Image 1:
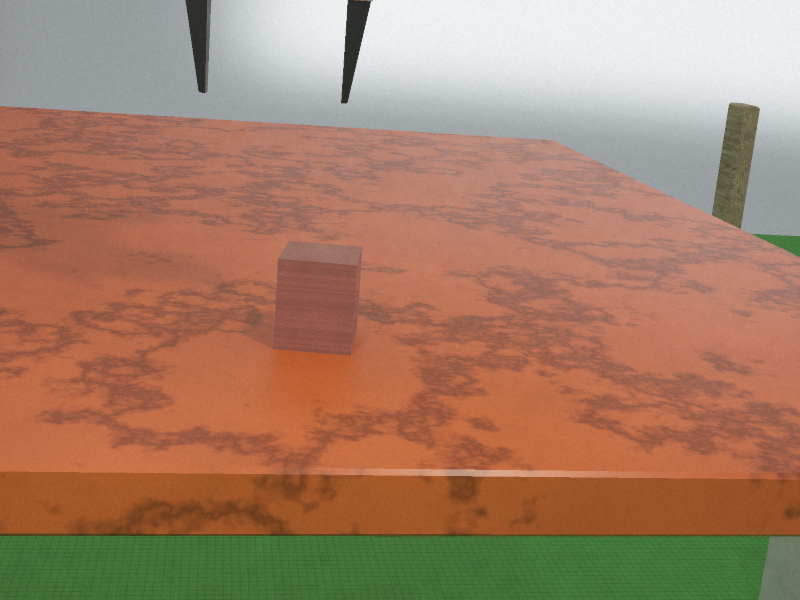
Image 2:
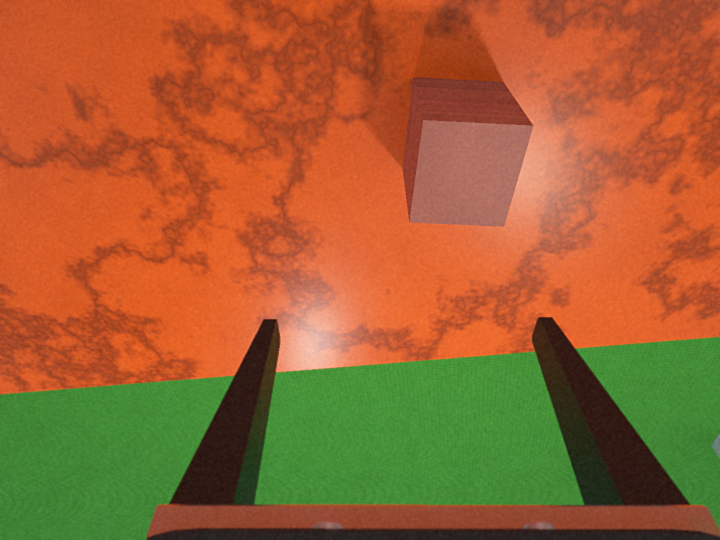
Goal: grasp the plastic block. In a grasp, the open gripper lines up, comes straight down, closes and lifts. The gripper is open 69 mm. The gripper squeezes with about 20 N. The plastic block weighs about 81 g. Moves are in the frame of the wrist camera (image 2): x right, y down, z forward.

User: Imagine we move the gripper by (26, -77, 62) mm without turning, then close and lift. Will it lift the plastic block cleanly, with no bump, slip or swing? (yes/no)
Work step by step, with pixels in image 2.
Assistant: Open fingertips: (370, 119) and (543, 116)
Their height above the table: 32 mm
Way in: clear.
The fingers overlap it by 17 mm from their tips.
Width at the pads: 40 mm
Once gripped, the pads press on it head-on.
Weight: about 81 g
Center of mass: (457, 150), 19 mm horizontally from the middle of where it's gripped
The pads can hold that.
Answer: yes

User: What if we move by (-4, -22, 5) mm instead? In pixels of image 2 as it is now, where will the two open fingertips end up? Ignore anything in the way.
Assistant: (266, 248) and (513, 245)

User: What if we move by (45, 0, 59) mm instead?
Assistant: (417, 310) and (592, 309)

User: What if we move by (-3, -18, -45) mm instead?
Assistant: (217, 257) and (611, 254)

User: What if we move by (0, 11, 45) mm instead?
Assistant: (299, 343) and (489, 342)

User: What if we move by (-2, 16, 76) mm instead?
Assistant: (304, 344) and (464, 343)

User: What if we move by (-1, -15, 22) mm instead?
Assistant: (287, 273) and (505, 272)

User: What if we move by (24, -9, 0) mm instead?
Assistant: (366, 294) and (623, 292)
